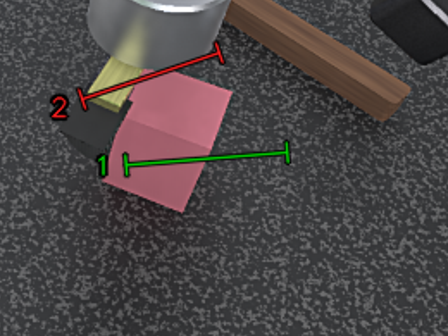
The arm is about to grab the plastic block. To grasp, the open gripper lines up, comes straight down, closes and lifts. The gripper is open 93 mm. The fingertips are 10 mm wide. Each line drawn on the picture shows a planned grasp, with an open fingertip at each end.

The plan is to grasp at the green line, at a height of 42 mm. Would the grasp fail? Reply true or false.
true
